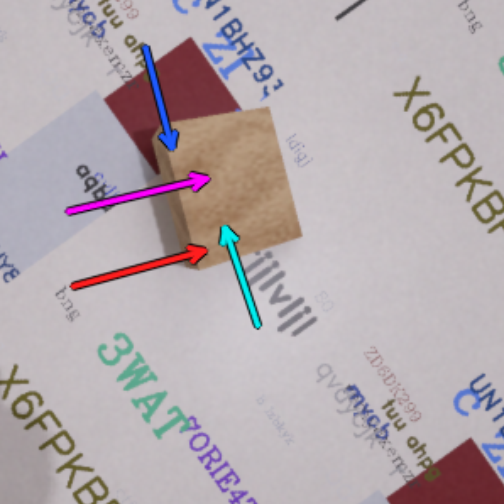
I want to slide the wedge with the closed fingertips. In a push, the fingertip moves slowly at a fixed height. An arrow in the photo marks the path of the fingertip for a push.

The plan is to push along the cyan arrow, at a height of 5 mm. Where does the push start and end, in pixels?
From [257, 325] to [225, 228]

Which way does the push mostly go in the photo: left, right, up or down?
up

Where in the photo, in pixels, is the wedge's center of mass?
[216, 189]

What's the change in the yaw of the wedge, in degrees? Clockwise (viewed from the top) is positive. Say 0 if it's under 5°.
0
